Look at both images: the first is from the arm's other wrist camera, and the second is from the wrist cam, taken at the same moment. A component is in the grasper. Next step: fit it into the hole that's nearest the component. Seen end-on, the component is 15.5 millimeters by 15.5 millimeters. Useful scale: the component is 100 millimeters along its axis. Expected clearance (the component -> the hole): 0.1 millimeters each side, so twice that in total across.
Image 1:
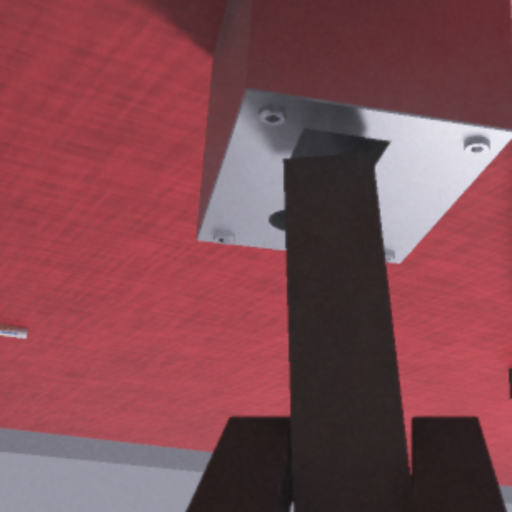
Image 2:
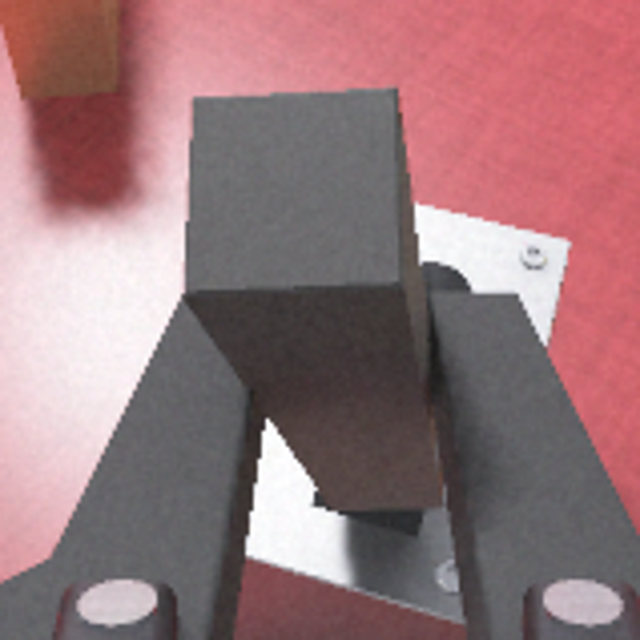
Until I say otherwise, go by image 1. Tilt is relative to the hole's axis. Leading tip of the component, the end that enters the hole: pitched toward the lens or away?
Away
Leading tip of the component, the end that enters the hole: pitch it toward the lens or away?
Toward the lens
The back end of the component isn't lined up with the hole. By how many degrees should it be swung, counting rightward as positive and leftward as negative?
-4°
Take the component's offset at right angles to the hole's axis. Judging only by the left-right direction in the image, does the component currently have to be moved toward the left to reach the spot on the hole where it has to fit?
No
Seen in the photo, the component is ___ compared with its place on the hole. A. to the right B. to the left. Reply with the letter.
B
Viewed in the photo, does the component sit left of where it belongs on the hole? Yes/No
Yes
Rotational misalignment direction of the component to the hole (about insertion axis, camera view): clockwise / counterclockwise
counterclockwise
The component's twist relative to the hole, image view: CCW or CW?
CCW
